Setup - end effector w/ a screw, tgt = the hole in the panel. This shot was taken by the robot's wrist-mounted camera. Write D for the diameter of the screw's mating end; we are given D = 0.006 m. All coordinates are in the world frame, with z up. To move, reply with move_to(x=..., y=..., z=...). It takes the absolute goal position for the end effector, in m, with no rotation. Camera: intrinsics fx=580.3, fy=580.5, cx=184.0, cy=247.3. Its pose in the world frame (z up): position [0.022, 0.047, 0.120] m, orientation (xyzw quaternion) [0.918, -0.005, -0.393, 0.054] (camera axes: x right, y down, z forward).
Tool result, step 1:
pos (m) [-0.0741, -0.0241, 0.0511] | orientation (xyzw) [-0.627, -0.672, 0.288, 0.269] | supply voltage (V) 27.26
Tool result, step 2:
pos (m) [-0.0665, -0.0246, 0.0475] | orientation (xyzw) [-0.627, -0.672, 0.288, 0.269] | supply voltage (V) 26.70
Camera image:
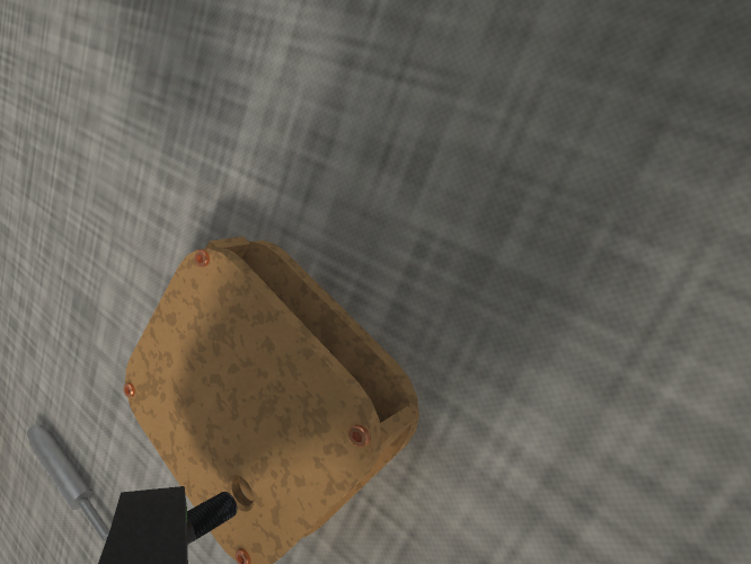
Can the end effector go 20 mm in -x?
move_to(x=-0.0865, y=-0.0246, z=0.0475)
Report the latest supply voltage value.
26.70 V
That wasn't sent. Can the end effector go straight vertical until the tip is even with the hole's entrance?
move_to(x=-0.0665, y=-0.0246, z=0.0421)
